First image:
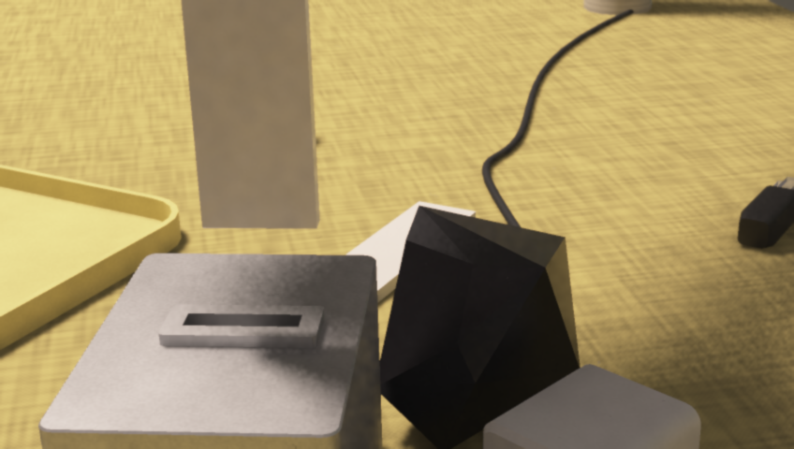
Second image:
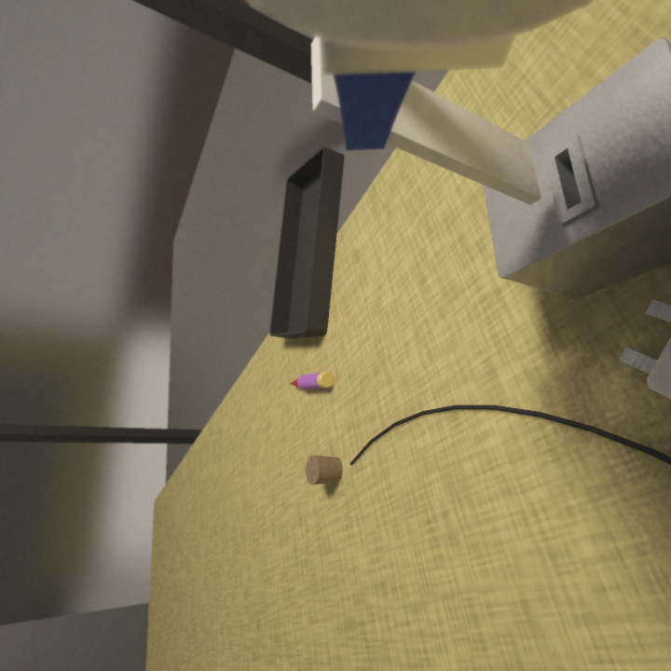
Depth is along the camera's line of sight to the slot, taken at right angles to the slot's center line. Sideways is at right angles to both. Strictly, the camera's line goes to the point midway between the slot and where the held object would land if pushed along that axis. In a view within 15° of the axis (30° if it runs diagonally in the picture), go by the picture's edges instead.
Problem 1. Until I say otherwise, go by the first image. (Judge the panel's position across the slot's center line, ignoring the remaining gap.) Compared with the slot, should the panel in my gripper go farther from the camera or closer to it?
It should go farther from the camera.
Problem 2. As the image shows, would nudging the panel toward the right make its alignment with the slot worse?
Yes
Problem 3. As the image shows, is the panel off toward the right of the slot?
Yes
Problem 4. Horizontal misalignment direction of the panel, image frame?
right
